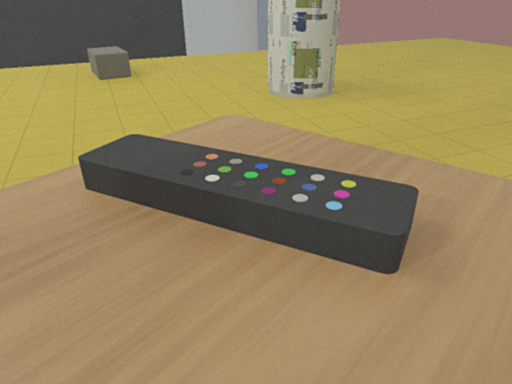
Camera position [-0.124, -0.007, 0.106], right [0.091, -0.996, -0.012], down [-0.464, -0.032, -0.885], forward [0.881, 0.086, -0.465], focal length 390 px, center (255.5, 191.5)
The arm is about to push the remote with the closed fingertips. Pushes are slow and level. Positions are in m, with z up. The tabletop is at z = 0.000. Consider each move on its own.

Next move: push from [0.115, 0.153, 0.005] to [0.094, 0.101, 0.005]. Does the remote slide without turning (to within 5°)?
Yes.

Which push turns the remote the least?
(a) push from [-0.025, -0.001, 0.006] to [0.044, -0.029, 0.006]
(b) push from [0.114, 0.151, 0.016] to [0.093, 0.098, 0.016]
(b)

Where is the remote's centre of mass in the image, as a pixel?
[231, 187]

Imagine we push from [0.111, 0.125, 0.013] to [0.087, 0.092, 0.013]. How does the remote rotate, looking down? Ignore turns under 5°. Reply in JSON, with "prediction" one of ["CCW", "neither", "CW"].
{"prediction": "neither"}

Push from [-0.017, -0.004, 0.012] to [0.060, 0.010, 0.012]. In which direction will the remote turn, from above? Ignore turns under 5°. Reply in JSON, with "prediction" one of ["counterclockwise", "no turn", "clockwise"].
{"prediction": "counterclockwise"}

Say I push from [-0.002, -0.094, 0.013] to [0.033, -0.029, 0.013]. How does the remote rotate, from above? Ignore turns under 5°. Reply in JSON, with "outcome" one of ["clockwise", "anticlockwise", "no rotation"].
{"outcome": "no rotation"}
